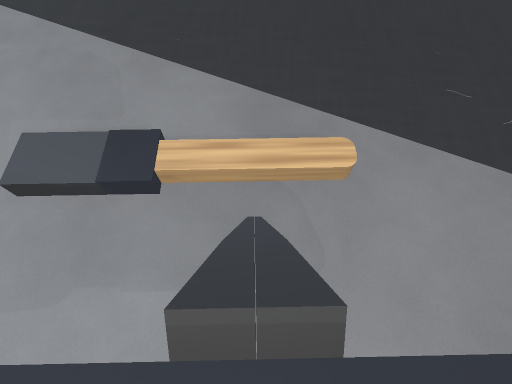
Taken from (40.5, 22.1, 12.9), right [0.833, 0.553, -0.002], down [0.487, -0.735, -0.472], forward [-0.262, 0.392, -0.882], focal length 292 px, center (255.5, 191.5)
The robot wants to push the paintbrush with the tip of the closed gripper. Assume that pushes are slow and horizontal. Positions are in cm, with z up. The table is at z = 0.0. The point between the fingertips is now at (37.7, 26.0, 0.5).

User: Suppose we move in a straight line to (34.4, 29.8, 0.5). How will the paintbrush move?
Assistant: It slides, and turns counterclockwise by about 15° (seen from above).

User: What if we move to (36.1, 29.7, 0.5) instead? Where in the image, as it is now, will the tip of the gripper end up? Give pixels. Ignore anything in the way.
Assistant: (266, 155)

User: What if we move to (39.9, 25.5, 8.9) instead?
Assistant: (339, 141)

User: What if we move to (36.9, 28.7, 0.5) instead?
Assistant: (270, 176)
